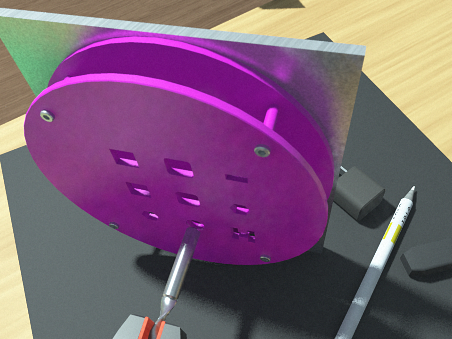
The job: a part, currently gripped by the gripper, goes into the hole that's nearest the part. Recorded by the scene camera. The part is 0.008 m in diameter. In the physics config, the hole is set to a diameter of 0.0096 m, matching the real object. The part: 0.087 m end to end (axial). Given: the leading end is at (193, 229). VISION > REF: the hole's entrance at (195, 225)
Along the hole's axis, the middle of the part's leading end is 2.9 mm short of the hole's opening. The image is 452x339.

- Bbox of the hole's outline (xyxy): [187, 220, 203, 229]
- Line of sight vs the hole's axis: 65°
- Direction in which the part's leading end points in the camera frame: [0.27, -0.80, 0.54]
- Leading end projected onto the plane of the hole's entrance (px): (195, 225)
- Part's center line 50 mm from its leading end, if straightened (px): (162, 320)
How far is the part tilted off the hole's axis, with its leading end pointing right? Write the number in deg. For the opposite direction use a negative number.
0
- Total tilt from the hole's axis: 0°
